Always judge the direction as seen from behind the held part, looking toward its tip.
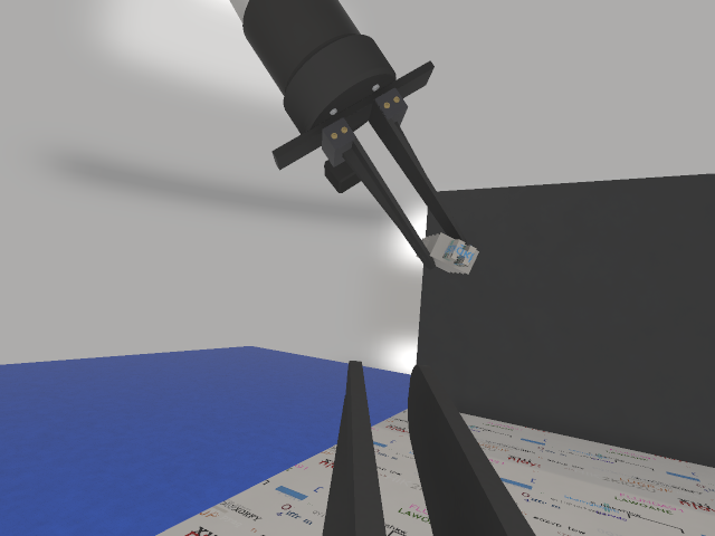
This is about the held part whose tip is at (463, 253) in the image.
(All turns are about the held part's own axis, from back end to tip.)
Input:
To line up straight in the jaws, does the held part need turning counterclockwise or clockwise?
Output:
counterclockwise

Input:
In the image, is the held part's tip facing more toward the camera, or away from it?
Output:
toward

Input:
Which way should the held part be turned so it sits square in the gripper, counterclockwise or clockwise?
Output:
counterclockwise
